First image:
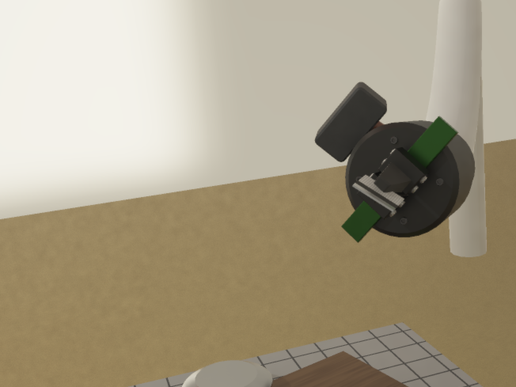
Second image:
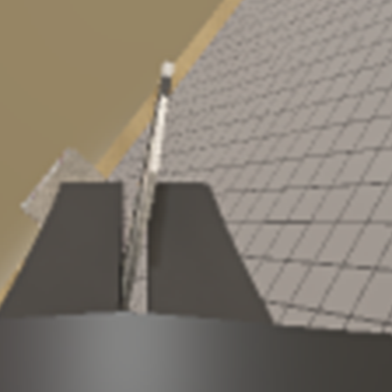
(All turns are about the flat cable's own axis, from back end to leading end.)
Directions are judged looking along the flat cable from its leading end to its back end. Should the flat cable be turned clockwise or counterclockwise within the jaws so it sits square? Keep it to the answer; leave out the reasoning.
clockwise
